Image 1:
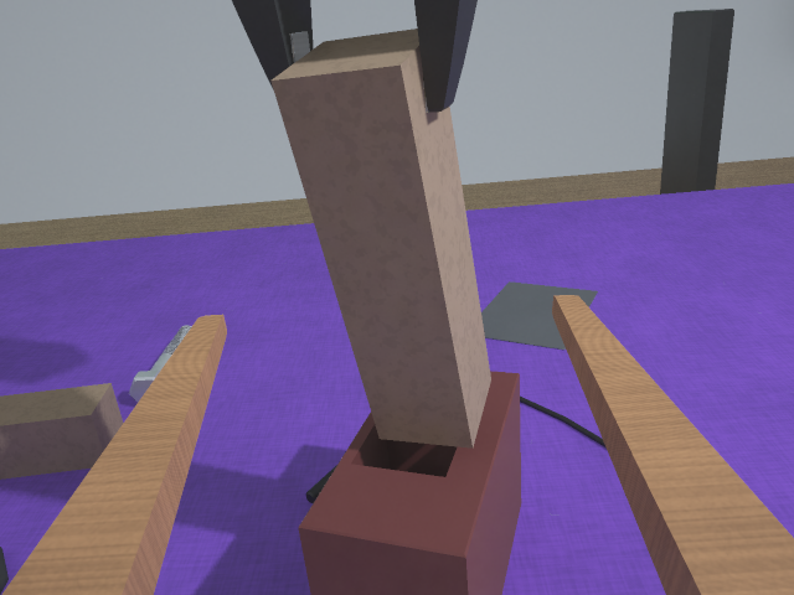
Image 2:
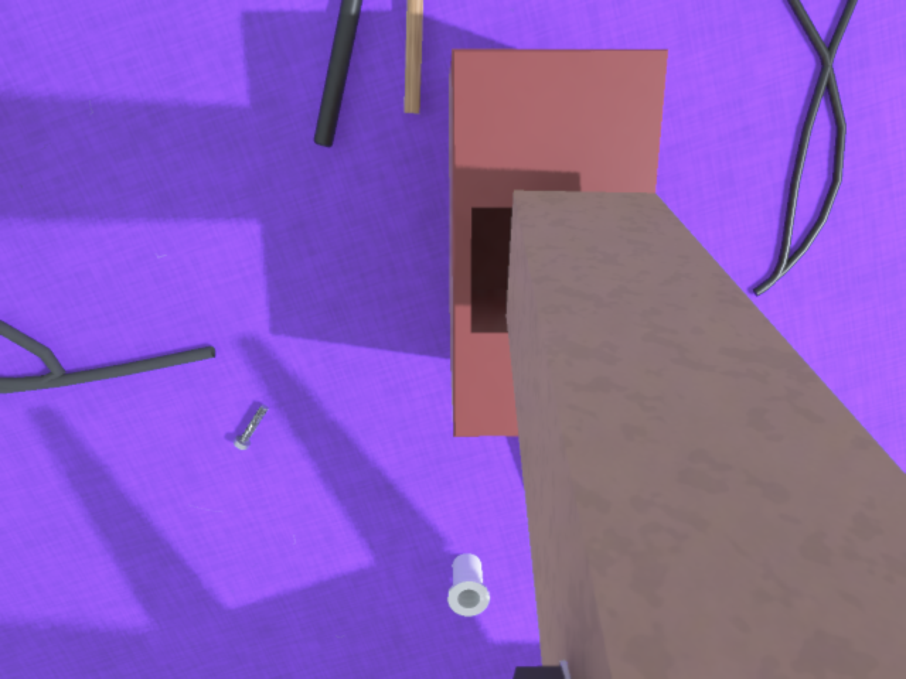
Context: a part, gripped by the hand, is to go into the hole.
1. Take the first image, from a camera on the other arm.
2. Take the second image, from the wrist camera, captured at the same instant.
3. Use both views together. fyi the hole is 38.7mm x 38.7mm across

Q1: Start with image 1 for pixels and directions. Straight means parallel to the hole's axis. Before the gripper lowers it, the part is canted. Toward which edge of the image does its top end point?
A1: Left
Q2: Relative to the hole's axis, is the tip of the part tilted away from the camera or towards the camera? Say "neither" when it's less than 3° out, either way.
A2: Away
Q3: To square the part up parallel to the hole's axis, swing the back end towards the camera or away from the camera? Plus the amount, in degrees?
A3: Away, 11°
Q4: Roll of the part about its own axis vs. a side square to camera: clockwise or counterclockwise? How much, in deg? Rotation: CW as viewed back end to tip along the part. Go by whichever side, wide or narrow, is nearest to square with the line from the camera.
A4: Clockwise, 23°
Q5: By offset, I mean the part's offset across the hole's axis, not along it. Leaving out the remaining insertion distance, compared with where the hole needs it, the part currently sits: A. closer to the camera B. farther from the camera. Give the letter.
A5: B
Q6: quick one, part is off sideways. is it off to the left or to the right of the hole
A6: to the right
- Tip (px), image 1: (437, 408)
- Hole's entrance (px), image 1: (411, 440)
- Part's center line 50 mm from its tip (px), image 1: (415, 310)
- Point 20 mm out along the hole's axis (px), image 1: (407, 399)
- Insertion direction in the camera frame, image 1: [0.09, 0.92, 0.39]
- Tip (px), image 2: (577, 257)
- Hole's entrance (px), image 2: (534, 271)
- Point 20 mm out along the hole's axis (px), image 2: (544, 285)
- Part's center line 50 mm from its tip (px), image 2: (611, 346)
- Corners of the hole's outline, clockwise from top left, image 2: (471, 207), (602, 206), (593, 332), (470, 333)
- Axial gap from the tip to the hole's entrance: 12.8 mm
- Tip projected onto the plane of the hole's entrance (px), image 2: (568, 250)
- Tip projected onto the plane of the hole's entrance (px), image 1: (438, 434)
